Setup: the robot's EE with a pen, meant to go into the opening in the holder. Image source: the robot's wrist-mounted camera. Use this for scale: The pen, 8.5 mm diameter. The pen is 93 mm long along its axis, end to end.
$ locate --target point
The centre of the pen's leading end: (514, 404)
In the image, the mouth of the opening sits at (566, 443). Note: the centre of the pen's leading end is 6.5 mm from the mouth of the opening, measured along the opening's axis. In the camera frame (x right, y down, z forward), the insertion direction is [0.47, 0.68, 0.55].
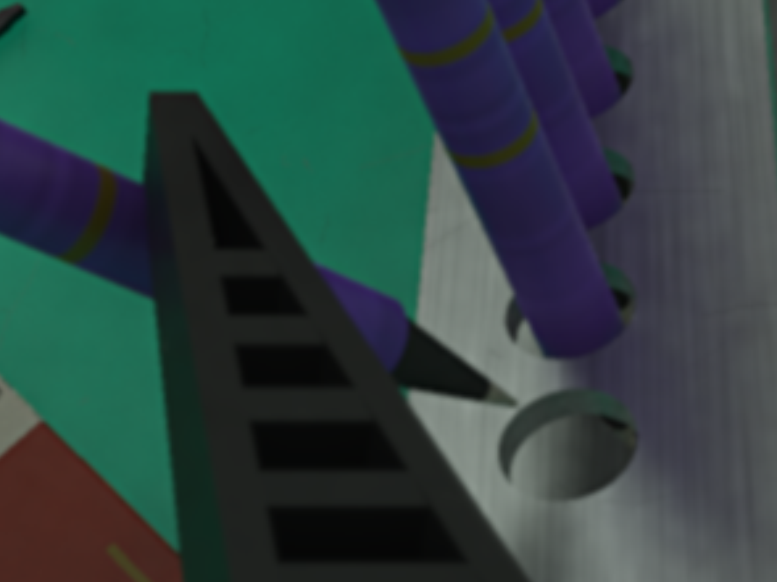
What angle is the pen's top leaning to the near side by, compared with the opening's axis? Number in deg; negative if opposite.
0
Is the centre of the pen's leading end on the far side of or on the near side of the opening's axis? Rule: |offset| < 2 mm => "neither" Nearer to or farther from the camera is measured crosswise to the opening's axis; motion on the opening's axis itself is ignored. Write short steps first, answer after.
Lower end at (514, 404), opening at (566, 443)
Gap along the axis ≈ 6.5 mm
Pushed straight in, it lands at (536, 446)
Its miss has a component of 8.7 px to the far side
Scale that way ≈ 8.67 px/mm
Offset = 8.7 / 8.67 = 1.0 mm
Answer: neither
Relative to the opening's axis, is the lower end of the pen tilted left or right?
right
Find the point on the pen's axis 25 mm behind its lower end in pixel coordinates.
(299, 309)
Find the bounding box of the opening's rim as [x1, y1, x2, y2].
[497, 388, 637, 501]
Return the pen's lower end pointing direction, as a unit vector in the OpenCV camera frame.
[0.85, 0.37, 0.37]
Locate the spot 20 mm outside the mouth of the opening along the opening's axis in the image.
(498, 304)
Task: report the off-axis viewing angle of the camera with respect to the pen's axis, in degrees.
50
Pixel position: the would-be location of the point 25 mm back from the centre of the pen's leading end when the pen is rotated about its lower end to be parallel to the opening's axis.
(422, 219)
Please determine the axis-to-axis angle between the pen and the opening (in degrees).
30
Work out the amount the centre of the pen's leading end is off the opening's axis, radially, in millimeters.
2.7
